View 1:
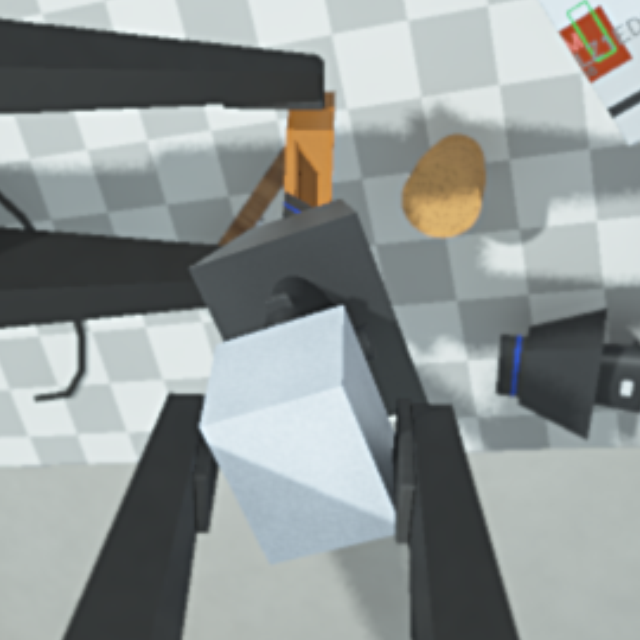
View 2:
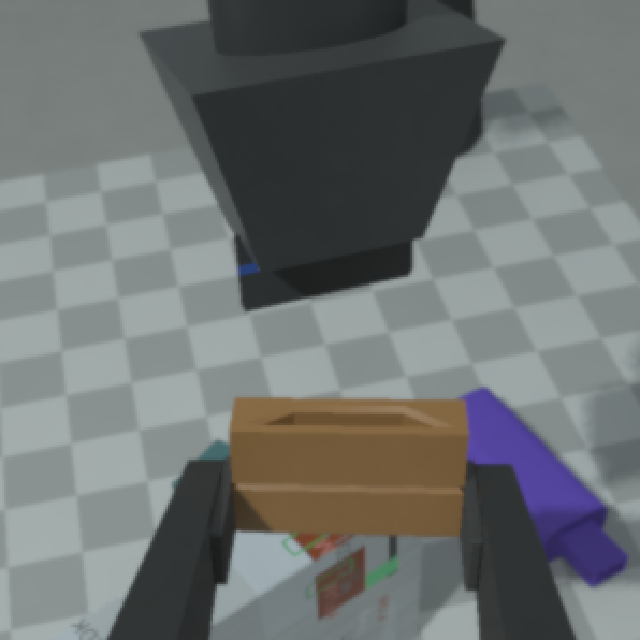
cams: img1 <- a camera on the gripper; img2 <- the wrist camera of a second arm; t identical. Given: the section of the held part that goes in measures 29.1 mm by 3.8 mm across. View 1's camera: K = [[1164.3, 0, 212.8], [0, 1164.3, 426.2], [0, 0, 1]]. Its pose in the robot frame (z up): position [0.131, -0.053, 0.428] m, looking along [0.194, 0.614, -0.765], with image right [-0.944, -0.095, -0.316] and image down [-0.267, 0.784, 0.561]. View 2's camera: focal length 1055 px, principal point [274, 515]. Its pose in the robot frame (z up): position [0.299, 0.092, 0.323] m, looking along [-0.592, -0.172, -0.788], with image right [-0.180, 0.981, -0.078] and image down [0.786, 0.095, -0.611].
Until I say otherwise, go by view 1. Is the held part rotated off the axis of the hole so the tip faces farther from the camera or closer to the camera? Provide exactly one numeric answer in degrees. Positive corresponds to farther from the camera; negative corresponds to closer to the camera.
2

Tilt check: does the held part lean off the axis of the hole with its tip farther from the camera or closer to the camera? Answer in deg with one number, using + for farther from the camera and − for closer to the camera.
2

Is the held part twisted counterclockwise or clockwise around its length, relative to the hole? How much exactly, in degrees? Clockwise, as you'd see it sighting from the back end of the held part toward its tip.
Counterclockwise, 22 degrees

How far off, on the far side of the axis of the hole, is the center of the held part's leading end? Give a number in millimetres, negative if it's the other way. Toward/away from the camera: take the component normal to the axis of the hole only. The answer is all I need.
-4.1

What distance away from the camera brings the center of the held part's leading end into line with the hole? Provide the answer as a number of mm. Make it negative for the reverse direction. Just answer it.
4.1
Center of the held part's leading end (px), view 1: [318, 245]
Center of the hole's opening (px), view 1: [307, 213]
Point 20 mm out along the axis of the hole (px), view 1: [303, 256]
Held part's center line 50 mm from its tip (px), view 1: [310, 371]
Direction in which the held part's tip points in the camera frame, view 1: [0.10, -0.57, 0.81]
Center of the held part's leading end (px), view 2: [325, 289]
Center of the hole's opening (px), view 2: [348, 415]
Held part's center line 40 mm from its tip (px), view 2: [311, 25]
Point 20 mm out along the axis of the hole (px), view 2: [349, 312]
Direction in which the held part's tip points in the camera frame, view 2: [0.08, 0.77, 0.63]
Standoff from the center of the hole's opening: 22.4 mm
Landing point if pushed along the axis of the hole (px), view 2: [325, 405]
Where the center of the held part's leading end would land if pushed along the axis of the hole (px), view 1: [321, 198]

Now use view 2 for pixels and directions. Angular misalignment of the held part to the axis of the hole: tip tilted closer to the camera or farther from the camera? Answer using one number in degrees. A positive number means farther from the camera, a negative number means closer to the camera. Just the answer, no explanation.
0
